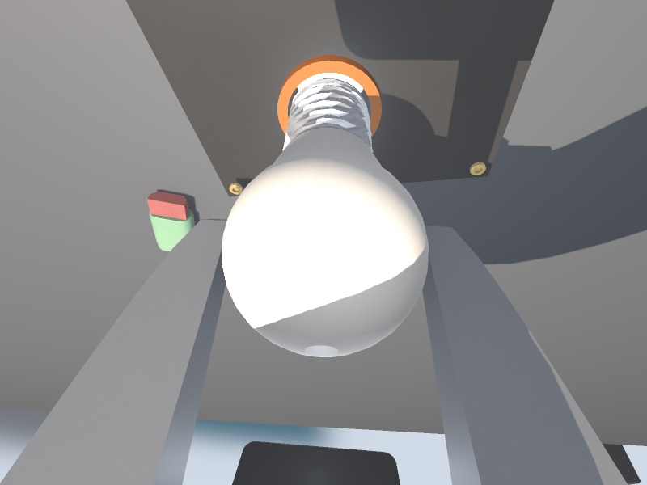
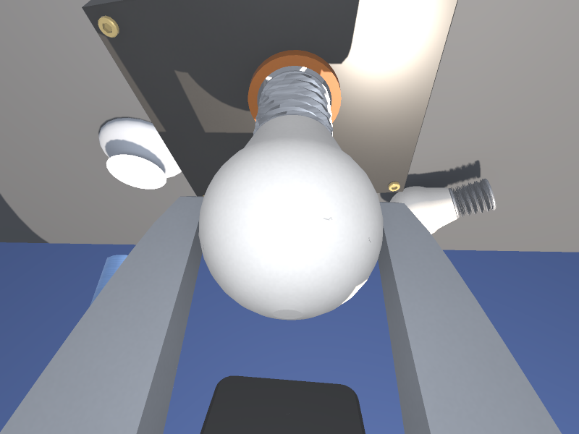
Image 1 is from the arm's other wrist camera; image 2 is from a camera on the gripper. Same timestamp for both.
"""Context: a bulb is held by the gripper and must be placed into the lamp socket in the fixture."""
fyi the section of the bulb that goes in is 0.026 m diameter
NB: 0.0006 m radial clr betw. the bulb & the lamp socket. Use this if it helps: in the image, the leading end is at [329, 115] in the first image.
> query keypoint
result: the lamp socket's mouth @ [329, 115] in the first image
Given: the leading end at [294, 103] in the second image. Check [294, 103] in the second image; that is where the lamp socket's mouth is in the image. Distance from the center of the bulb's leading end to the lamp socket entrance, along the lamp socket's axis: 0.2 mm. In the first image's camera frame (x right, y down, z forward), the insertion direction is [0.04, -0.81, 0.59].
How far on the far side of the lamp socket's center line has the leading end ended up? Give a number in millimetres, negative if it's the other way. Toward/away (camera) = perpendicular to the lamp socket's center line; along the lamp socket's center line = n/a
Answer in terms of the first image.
0.1
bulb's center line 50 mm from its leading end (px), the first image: [325, 237]
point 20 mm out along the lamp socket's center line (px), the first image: [328, 154]
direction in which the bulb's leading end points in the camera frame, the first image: [0.04, -0.81, 0.59]
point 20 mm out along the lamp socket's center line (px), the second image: [293, 139]
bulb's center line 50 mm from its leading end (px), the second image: [290, 213]
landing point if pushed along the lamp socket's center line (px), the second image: [294, 103]
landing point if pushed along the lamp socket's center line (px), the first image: [329, 115]
